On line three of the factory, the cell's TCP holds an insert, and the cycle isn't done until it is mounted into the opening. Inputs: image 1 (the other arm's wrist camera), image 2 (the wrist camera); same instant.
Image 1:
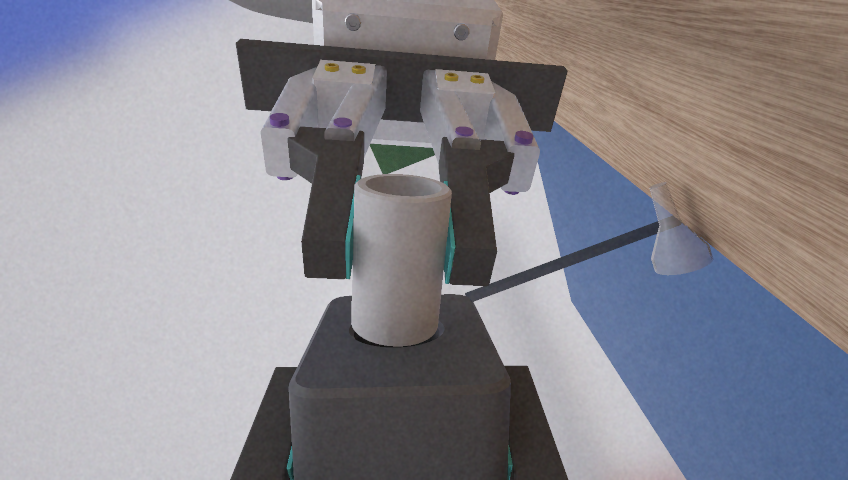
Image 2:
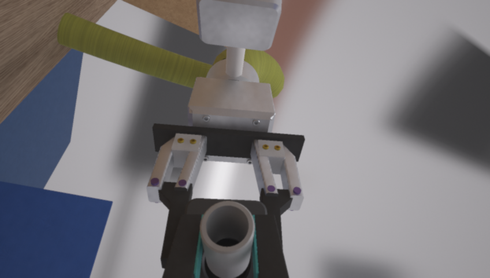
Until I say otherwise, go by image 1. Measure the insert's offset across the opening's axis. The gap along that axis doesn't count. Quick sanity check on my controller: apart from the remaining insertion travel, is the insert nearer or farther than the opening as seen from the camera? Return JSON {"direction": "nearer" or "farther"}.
{"direction": "nearer"}
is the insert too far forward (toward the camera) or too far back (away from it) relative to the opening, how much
too far forward, 2.3 mm
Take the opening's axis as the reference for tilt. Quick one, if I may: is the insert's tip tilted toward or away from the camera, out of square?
Away
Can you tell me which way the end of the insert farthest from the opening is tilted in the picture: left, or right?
Right
